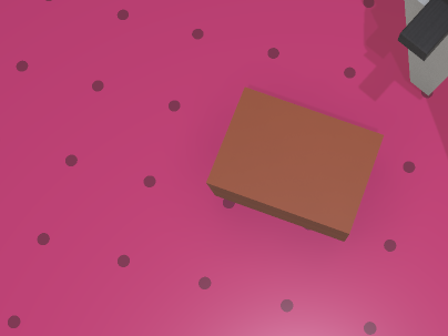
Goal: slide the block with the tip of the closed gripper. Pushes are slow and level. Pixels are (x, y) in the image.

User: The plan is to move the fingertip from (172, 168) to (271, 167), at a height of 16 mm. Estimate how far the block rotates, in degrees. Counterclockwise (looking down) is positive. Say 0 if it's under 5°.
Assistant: 0
